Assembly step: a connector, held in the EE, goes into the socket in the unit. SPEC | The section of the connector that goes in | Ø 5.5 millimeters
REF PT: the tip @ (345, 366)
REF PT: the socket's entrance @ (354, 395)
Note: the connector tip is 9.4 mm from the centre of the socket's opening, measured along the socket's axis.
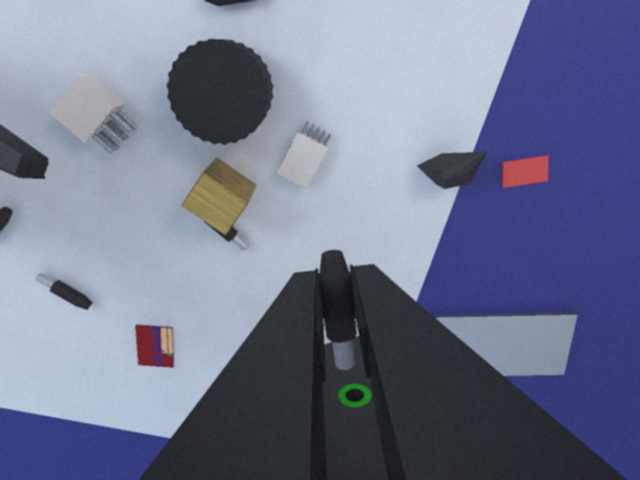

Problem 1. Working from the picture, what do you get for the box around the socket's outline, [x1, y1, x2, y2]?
[345, 388, 364, 402]
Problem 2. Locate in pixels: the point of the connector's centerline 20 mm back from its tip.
(338, 306)
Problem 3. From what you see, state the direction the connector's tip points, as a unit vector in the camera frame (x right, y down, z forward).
[0.12, 0.93, 0.36]
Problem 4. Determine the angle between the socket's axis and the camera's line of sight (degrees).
48.6
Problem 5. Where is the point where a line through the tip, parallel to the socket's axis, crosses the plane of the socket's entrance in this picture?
(346, 391)
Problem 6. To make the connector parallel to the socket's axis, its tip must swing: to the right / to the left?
left
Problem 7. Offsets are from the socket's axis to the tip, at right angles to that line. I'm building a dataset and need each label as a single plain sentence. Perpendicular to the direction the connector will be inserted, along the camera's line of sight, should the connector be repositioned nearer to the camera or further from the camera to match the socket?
It should be repositioned nearer to the camera.
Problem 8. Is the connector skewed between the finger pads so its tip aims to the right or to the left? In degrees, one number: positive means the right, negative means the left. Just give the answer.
0.4
